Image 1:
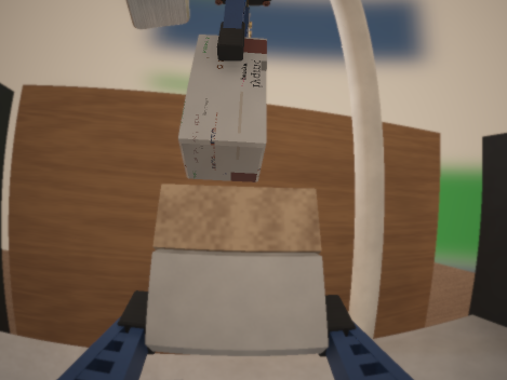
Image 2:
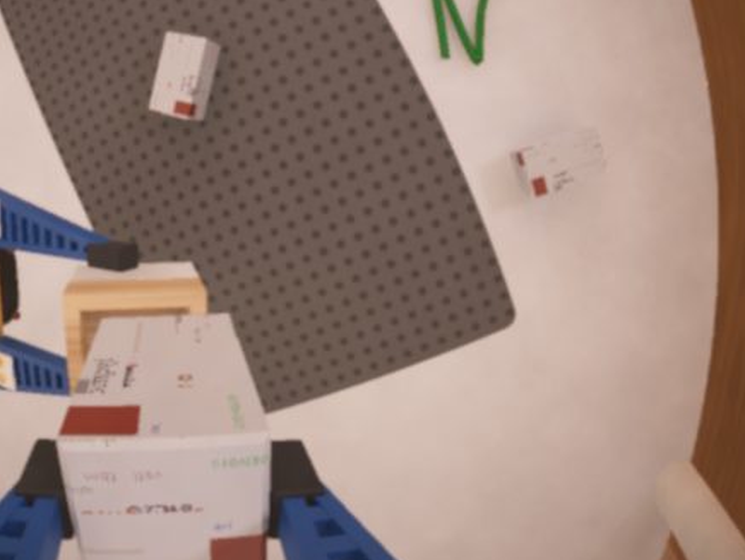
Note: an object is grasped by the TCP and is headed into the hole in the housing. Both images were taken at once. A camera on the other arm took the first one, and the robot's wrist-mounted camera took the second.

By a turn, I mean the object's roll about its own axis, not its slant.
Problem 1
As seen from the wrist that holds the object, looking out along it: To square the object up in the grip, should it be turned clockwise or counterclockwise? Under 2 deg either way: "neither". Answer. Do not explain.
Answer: clockwise
